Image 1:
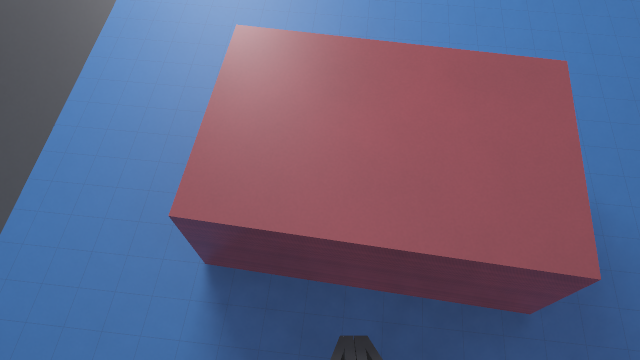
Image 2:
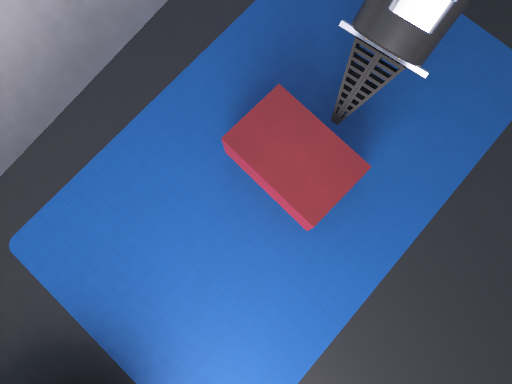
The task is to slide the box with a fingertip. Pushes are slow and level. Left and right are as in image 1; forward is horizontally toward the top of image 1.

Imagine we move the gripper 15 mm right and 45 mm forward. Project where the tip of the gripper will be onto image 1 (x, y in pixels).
(388, 227)

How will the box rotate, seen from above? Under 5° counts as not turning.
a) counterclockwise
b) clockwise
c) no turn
a
